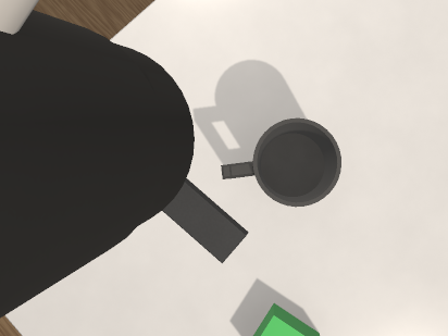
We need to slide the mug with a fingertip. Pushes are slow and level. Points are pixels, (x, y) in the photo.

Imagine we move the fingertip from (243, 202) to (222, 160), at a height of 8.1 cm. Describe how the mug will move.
It slides, and turns clockwise by about 20° (seen from above).
